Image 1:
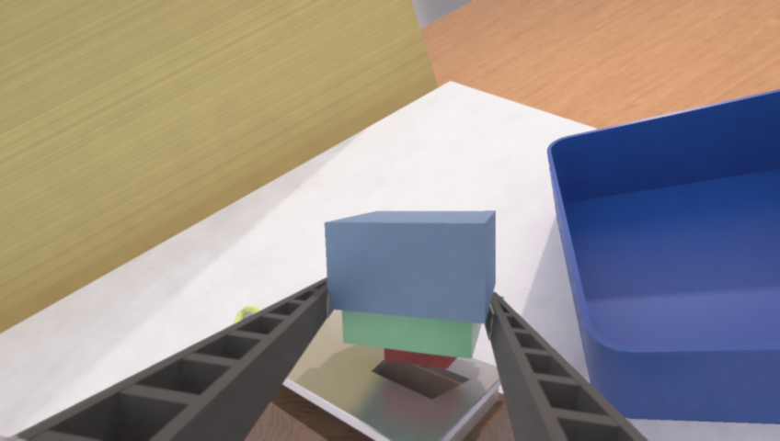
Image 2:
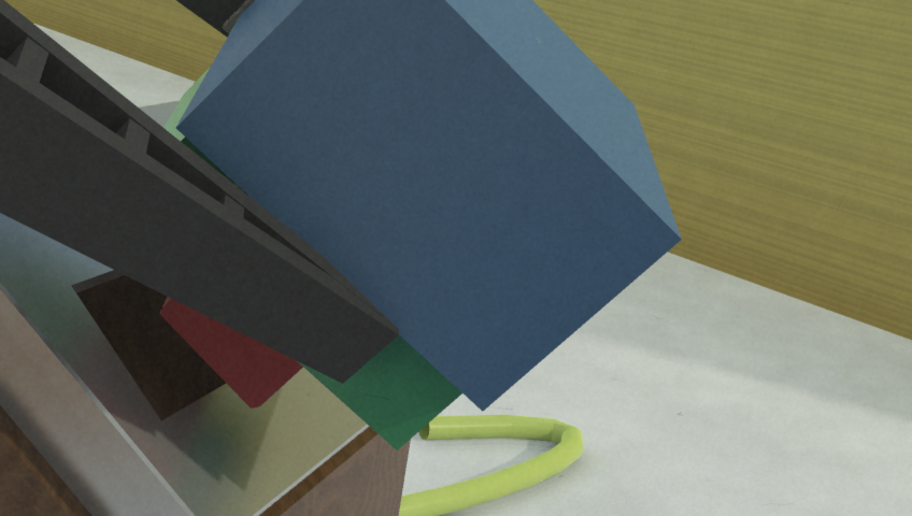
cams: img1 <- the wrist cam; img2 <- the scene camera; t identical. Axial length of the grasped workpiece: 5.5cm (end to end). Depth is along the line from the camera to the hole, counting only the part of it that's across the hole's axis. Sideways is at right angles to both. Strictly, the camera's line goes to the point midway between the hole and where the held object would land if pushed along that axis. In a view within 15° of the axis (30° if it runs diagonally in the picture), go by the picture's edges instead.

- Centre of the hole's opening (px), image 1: (415, 373)
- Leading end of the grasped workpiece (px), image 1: (421, 355)
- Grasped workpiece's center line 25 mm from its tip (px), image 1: (419, 292)
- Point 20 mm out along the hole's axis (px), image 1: (417, 323)
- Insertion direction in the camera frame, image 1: [-0.03, 0.99, 0.13]
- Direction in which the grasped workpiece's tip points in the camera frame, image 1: [0.03, 0.99, 0.10]
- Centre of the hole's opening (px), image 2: (173, 325)
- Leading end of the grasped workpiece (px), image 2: (220, 317)
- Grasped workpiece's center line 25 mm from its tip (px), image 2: (354, 191)
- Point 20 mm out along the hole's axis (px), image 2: (276, 228)
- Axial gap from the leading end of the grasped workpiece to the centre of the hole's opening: 5.9 mm
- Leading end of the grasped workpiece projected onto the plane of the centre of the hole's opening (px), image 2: (190, 345)
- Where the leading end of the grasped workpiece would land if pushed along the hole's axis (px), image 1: (420, 369)
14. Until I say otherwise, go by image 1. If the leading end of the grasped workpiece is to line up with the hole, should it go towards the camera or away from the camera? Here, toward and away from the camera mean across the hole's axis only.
Towards
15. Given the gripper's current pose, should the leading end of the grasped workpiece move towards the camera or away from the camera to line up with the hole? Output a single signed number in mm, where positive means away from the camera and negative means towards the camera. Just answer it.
-2.9
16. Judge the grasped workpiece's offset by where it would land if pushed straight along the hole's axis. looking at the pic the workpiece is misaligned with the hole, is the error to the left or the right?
to the right
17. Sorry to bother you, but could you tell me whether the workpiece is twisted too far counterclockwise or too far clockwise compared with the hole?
Counterclockwise
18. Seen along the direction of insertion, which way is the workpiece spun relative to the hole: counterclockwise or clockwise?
It's spun counterclockwise.
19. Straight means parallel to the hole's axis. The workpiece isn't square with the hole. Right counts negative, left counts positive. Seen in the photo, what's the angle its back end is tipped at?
3.4°
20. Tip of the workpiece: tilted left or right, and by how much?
Right by 3.4°
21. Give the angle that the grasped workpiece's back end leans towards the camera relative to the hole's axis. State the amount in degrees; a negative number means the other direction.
-1.4
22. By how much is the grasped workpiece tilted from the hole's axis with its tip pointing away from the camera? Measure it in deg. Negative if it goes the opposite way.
-1.4
